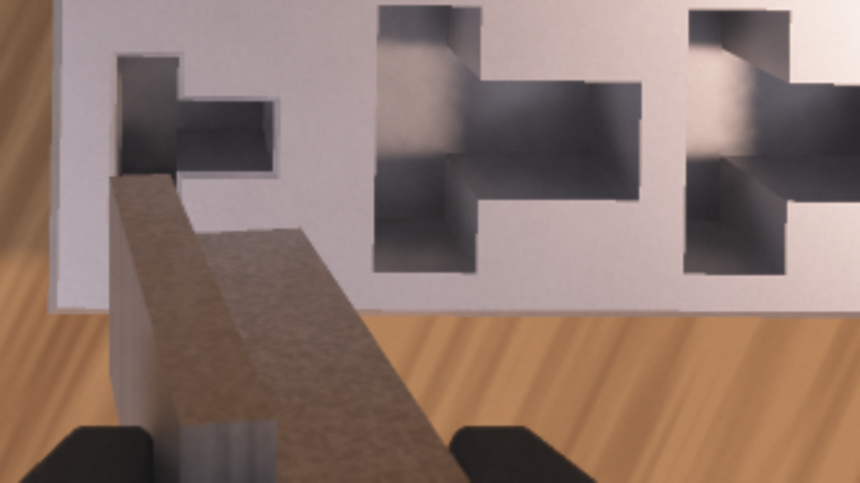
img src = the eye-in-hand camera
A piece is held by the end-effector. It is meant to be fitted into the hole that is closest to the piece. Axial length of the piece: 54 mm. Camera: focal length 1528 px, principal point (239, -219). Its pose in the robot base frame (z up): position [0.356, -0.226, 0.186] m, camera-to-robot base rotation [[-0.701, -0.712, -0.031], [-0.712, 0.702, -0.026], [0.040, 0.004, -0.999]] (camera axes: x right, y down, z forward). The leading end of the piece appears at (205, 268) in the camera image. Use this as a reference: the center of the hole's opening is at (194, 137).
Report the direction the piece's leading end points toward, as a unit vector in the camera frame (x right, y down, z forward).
[-0.16, -0.02, 0.99]
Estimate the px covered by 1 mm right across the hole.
7.6
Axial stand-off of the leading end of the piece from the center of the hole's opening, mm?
Can't tell exactly when looking along the axis: roughly 51 to 72 mm. A look from the side would help.
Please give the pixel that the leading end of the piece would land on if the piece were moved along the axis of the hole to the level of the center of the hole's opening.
(198, 133)
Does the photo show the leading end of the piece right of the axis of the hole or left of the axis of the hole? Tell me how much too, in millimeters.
right, 0.4 mm
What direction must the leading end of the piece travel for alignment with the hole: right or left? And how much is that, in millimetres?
left, 0.4 mm
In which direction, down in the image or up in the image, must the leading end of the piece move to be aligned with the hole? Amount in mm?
down, 0.5 mm
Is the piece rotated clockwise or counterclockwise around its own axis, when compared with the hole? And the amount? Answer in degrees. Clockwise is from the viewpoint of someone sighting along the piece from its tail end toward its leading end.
counterclockwise, 1.0°
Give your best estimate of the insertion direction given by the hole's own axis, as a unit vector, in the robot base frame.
[0.00, 0.00, -1.00]
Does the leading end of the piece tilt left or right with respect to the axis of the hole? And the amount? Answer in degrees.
left, 7.0°
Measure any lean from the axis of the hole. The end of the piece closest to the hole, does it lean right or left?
It leans left.
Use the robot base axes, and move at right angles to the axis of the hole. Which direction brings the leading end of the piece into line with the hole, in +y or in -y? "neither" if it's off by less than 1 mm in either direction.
neither
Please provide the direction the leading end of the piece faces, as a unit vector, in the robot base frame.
[0.09, 0.08, -0.99]
